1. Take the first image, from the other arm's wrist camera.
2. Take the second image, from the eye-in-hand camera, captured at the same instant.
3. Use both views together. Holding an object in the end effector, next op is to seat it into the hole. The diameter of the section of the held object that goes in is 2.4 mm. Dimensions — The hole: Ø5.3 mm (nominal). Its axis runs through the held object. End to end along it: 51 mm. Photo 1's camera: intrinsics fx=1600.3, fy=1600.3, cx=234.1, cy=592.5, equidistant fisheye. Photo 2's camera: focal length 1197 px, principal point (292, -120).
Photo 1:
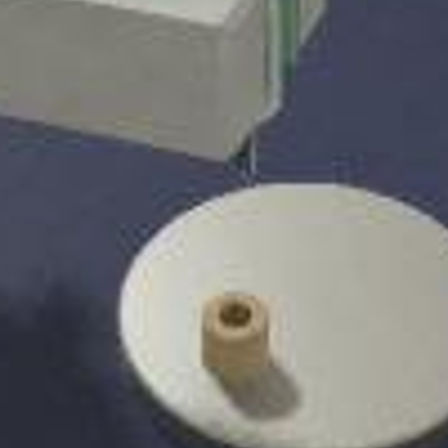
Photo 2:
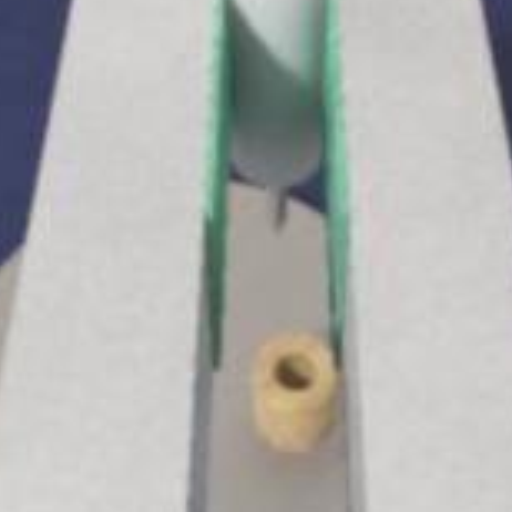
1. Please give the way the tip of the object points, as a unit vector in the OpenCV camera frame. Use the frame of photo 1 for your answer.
[0.03, 0.57, 0.82]
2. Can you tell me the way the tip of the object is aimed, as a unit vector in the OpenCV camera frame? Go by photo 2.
[-0.01, 0.79, 0.61]
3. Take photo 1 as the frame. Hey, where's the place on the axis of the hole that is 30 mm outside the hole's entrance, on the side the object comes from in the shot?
(234, 168)
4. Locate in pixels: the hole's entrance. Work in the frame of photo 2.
(296, 369)
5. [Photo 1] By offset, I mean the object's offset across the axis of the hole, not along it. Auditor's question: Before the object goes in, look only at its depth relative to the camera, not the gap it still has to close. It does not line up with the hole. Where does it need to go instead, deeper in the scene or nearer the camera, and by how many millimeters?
Nearer the camera, 1.9 mm
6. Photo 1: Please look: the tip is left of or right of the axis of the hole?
Right
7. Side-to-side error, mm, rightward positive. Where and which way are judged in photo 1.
1.9 mm
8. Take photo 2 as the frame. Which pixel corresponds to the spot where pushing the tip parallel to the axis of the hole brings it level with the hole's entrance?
(276, 361)
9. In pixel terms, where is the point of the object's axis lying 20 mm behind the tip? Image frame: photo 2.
(276, 118)
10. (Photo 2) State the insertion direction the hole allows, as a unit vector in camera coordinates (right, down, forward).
[-0.01, 0.80, 0.60]
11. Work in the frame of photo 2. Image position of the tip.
(276, 235)
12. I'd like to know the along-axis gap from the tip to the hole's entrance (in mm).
25.4
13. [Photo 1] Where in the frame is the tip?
(247, 183)
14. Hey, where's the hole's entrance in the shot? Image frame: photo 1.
(235, 314)
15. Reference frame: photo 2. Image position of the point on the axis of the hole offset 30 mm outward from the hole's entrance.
(299, 217)
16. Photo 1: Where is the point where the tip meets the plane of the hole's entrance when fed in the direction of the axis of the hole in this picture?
(247, 305)
